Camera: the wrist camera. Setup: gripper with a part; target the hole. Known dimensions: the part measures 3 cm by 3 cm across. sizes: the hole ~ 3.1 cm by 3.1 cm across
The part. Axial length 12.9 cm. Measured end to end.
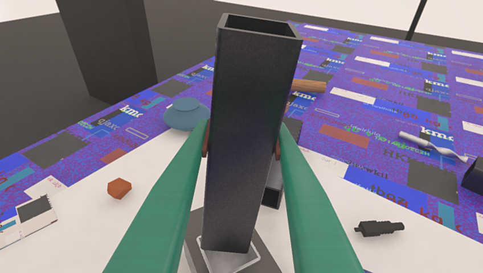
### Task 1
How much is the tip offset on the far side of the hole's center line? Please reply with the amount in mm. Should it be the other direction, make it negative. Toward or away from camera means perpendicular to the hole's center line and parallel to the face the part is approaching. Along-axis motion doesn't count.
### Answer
3
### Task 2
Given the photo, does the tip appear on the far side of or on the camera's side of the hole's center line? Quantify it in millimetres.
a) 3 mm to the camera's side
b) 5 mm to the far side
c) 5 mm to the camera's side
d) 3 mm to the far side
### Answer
d
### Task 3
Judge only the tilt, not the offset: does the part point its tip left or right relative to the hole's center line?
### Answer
left
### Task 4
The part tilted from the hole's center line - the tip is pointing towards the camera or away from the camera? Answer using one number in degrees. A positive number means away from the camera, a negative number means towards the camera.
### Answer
-2
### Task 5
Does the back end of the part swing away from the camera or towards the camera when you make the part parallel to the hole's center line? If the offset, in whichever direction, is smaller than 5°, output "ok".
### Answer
ok
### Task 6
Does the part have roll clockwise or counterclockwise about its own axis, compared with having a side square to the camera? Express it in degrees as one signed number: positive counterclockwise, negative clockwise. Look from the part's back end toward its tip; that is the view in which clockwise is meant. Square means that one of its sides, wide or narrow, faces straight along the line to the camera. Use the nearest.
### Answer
4
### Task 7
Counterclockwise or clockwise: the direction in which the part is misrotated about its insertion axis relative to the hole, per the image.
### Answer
clockwise
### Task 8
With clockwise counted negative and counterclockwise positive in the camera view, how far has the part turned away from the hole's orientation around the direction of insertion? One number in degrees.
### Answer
-29°
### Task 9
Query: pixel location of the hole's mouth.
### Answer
[227, 247]
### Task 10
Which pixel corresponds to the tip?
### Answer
[226, 230]
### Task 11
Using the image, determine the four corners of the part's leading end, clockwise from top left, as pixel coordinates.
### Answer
[206, 210], [248, 214], [248, 254], [199, 249]
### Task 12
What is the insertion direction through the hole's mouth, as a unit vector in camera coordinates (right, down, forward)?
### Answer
[-0.03, 0.80, 0.60]
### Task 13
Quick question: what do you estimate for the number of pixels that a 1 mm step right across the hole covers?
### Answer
1.5
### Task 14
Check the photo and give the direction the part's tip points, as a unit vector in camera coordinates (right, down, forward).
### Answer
[-0.14, 0.82, 0.56]
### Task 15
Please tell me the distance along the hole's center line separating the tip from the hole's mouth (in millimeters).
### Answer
16 mm
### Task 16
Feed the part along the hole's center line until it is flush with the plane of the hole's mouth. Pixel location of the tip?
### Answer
[226, 244]
